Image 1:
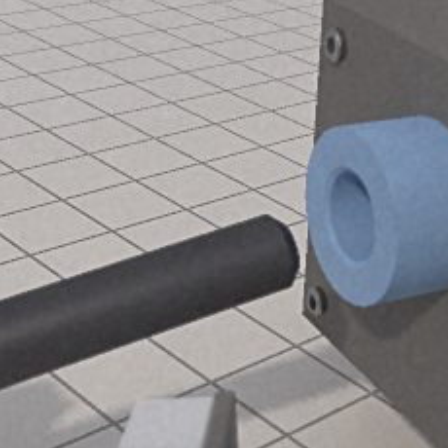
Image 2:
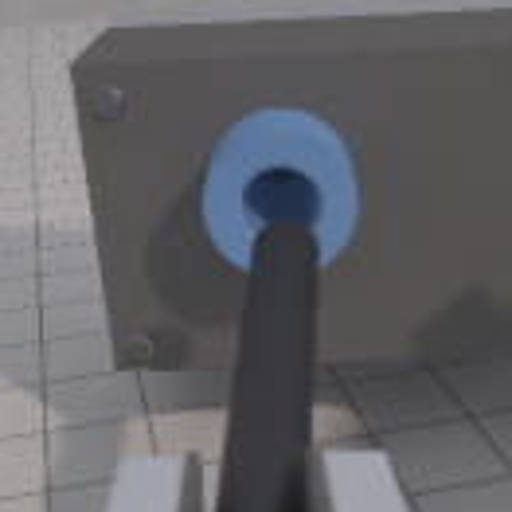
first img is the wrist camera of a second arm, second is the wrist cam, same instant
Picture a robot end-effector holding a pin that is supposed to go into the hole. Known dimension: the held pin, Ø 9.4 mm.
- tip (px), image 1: [289, 246]
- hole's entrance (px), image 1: [348, 217]
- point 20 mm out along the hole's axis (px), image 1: [199, 243]
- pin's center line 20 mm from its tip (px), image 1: [132, 300]
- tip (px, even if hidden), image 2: [286, 242]
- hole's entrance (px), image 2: [280, 207]
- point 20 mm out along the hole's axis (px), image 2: [279, 260]
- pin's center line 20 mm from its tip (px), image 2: [278, 331]
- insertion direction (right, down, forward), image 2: [0.01, -0.49, 0.87]
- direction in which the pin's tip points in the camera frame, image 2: [0.06, -0.65, 0.76]
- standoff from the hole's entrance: 8.6 mm
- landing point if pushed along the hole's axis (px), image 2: [286, 220]
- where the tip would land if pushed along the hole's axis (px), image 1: [350, 235]

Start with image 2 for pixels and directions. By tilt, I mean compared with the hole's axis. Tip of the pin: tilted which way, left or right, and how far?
2.7° to the right

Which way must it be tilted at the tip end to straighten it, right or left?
left

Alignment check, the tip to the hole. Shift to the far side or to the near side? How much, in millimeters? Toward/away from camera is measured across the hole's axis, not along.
near side, 2.1 mm

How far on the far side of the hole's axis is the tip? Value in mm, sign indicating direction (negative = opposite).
2.1

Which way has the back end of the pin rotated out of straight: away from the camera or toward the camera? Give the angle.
Away from the camera, 11.2°

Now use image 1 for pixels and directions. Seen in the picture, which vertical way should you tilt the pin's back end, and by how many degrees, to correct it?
Up, 8.0°

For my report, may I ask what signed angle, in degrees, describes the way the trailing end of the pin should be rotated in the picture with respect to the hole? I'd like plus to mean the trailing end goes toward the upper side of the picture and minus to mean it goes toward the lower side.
+8.0°

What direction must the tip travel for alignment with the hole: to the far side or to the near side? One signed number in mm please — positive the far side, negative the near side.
-0.3
